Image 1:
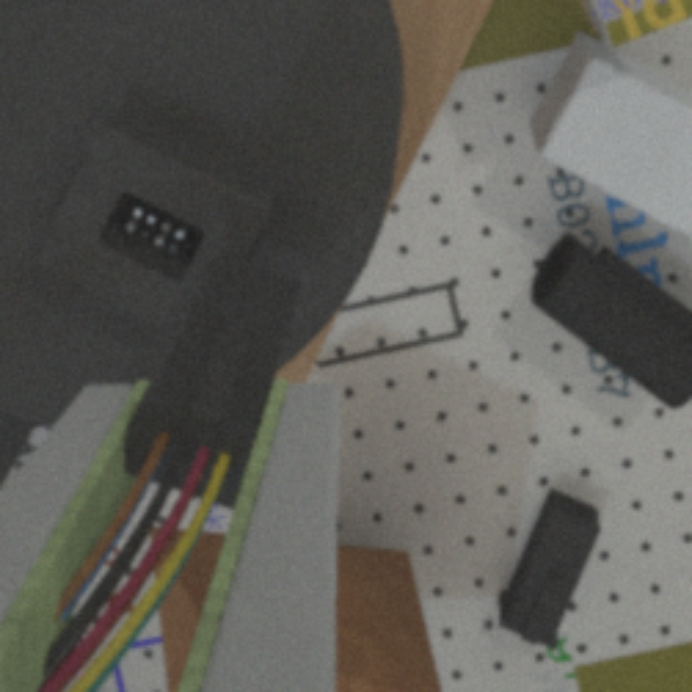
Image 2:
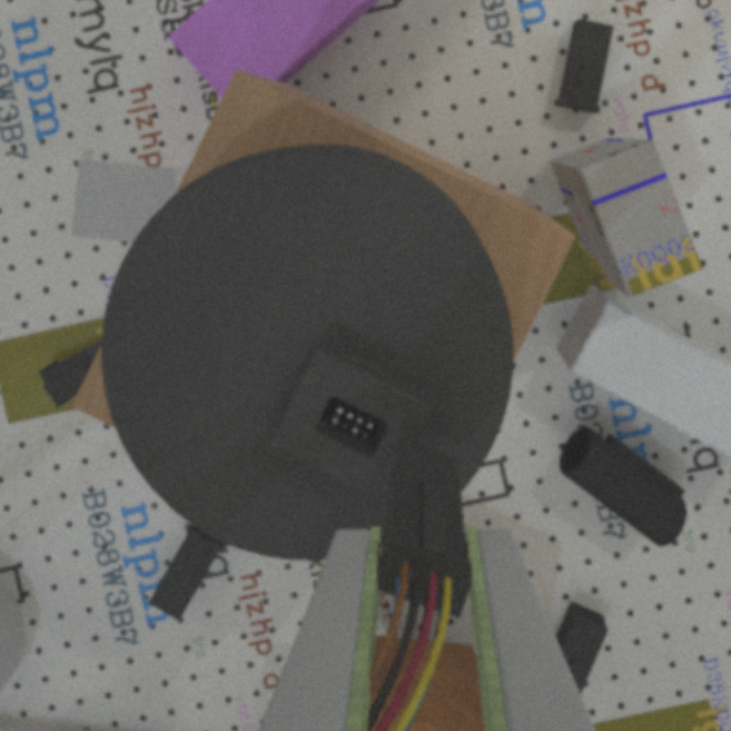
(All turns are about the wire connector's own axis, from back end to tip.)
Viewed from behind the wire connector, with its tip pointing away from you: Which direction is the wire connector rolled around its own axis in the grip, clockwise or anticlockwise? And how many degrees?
Clockwise, 20°
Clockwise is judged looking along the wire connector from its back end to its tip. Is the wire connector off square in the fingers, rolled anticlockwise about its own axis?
No
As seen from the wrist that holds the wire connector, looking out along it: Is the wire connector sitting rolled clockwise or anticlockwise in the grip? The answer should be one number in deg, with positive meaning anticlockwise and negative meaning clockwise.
-20
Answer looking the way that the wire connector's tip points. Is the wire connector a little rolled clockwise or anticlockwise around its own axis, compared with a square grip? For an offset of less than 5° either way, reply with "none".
Clockwise
